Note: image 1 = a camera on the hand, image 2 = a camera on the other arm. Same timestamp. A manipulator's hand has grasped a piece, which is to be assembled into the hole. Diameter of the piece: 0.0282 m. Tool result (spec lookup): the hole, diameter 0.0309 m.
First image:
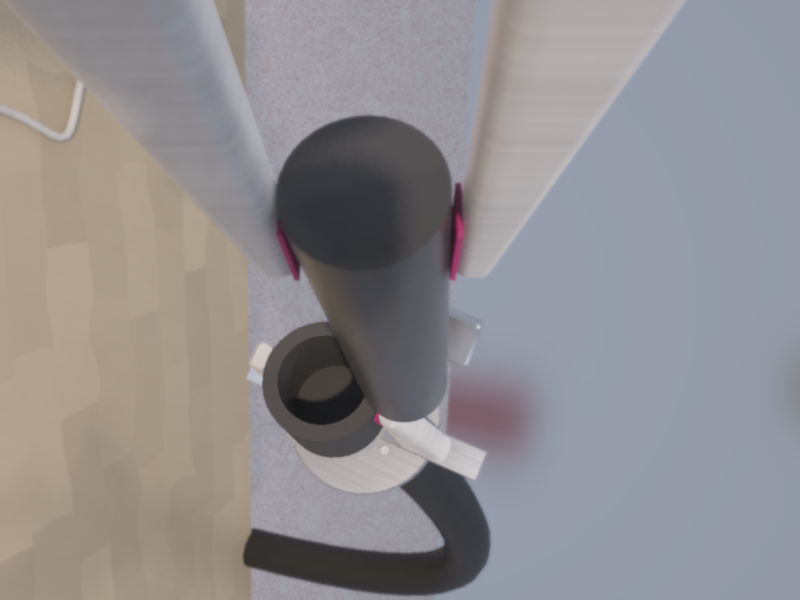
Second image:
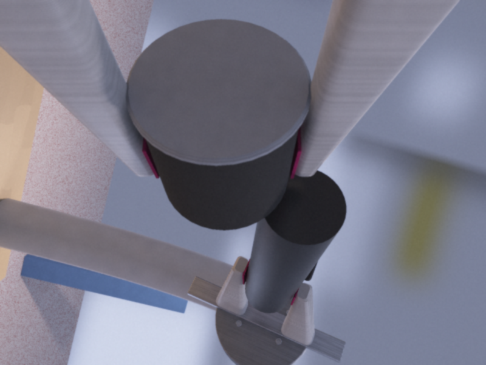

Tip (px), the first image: (404, 380)
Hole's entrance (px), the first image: (323, 379)
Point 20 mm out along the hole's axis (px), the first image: (315, 363)
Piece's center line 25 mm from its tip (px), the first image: (399, 359)
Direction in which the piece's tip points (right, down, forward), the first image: [0.06, 0.36, 0.93]
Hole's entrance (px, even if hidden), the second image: (225, 171)
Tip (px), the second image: (304, 204)
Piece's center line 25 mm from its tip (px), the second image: (292, 230)
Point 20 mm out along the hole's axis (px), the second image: (227, 198)
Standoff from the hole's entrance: 4 mm
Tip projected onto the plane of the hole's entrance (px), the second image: (305, 198)
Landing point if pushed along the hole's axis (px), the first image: (404, 383)
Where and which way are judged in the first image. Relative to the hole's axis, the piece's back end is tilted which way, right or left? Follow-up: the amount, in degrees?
Left, 2°
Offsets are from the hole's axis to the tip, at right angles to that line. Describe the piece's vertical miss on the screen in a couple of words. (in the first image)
Too far down
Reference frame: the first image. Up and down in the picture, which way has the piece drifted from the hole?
Down
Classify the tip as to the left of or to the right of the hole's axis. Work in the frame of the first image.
Right
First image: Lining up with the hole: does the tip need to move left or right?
Left
